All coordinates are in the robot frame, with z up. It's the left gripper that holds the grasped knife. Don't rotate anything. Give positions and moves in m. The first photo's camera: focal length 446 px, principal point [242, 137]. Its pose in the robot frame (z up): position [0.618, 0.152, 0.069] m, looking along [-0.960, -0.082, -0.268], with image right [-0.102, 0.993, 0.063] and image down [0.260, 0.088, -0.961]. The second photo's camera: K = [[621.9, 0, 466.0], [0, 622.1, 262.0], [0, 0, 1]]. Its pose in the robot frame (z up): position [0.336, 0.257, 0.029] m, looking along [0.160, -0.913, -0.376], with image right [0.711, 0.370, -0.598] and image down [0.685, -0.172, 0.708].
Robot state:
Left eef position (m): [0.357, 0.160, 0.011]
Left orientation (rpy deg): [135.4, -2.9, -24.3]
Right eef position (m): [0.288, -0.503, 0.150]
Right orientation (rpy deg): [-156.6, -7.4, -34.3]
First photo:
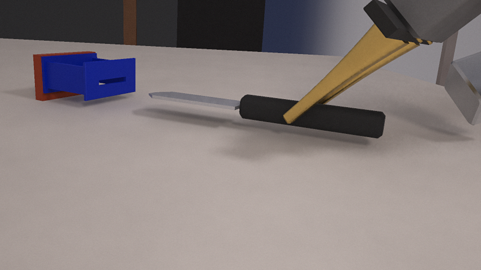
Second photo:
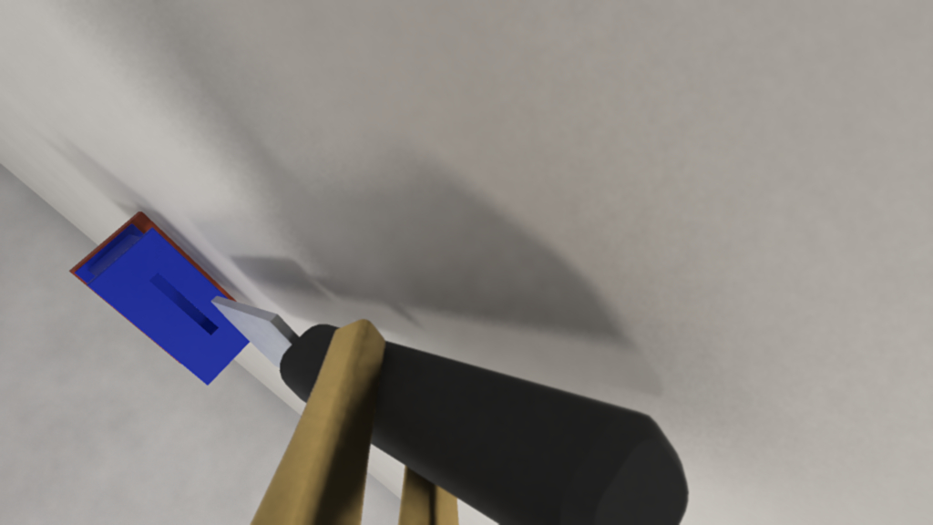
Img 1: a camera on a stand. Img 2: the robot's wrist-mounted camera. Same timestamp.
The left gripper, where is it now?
[0.357, 0.160, 0.011]
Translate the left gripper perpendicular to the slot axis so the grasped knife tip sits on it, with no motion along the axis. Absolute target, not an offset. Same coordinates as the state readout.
[0.352, 0.162, 0.014]
